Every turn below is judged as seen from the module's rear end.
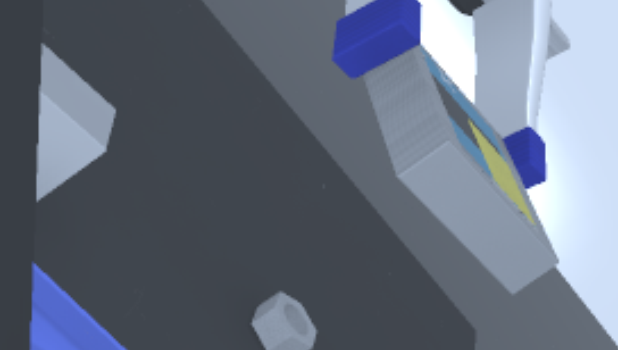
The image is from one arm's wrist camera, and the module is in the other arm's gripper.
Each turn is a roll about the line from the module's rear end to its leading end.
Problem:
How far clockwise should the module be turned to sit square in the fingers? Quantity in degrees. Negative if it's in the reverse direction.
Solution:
2
